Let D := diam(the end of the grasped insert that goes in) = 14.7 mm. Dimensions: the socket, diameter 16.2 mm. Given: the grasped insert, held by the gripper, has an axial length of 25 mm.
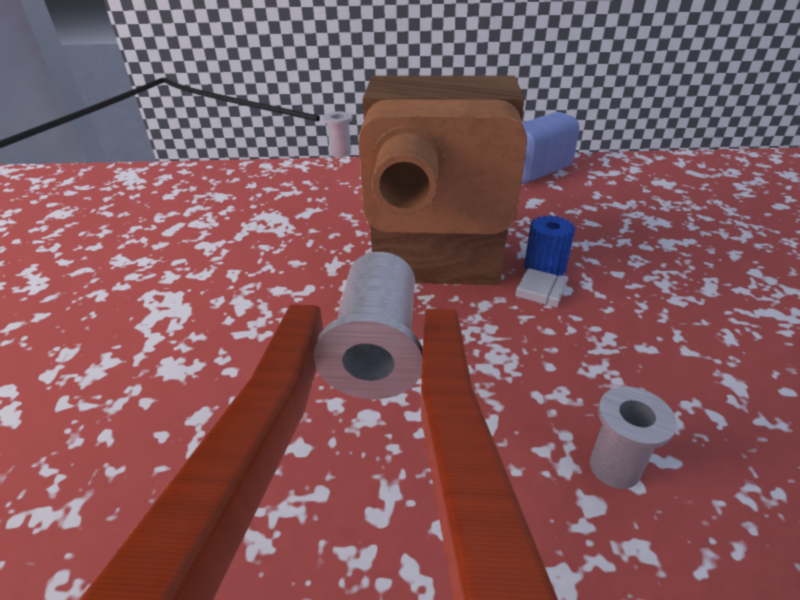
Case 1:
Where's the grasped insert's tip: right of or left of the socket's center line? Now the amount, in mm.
2.3 mm left
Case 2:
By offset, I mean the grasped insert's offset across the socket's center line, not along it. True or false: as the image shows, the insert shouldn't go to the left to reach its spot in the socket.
True
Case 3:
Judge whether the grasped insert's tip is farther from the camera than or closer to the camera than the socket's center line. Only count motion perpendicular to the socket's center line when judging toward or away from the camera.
closer
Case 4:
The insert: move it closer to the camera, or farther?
Farther
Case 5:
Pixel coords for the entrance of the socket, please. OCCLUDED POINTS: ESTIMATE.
(404, 185)
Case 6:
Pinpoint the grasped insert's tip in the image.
(381, 280)
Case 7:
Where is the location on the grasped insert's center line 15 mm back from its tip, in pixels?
(374, 325)
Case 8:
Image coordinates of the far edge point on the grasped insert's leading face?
(378, 305)
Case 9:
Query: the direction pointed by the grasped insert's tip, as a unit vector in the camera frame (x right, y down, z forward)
[0.07, -0.62, 0.78]
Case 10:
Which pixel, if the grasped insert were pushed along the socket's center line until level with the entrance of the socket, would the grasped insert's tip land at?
(399, 167)
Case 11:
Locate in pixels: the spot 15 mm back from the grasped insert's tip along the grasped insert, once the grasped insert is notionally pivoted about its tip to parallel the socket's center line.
(374, 325)
